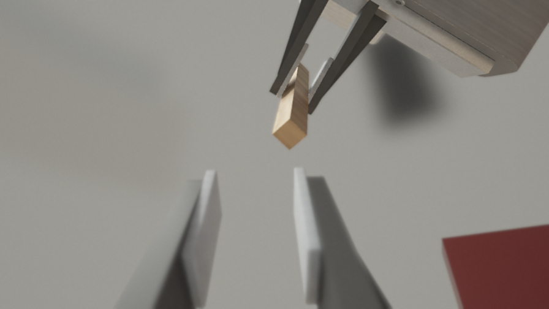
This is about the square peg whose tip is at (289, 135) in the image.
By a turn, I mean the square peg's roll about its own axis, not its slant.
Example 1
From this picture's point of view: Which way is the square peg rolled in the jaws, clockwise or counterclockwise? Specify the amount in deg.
Clockwise, 17°

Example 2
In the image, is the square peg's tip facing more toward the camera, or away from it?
Toward

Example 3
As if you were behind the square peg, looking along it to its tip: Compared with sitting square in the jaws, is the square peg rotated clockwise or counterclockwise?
Counterclockwise
